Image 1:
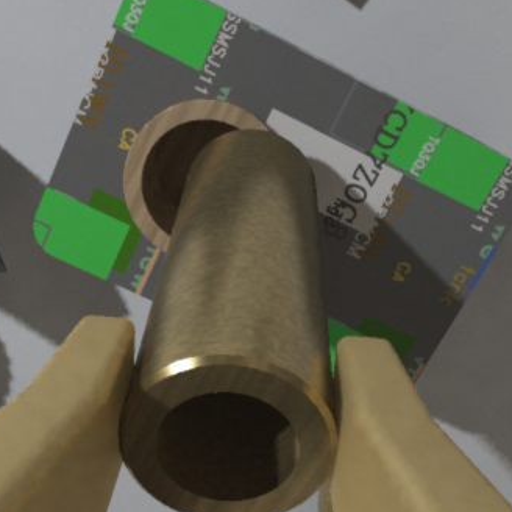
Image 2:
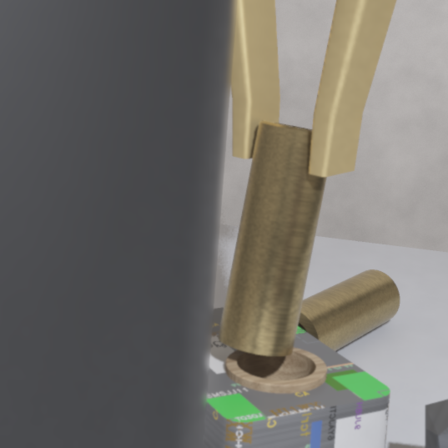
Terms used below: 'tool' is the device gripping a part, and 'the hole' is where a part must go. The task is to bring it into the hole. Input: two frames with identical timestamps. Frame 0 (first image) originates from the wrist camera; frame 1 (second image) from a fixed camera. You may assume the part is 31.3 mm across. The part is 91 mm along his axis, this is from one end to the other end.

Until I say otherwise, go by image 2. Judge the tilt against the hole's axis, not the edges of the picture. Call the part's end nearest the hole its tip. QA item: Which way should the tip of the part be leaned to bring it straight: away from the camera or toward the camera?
The tip should be leaned 8.5° away from the camera.
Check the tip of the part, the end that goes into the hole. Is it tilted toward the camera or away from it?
Toward the camera
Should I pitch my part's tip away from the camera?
Yes.
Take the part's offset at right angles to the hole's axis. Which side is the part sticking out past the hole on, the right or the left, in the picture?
left
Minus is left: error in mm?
-9.1 mm
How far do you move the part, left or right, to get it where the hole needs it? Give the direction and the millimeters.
9.1 mm right
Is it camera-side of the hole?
No.
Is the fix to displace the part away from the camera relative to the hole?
No
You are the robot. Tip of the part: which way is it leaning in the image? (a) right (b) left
b
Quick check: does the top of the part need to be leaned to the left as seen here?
Yes.
